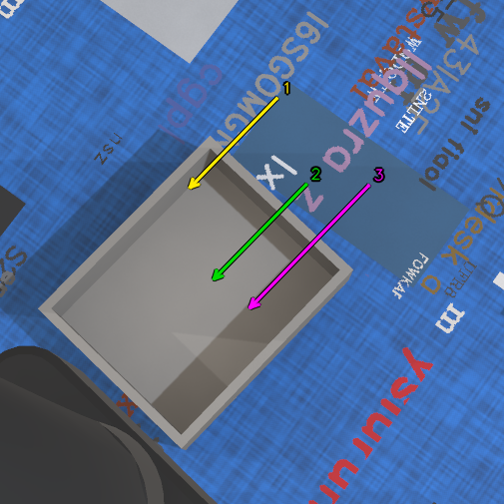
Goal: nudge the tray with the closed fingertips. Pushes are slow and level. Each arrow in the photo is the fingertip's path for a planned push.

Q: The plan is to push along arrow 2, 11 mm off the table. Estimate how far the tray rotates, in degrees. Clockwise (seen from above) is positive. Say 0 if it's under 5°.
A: 0
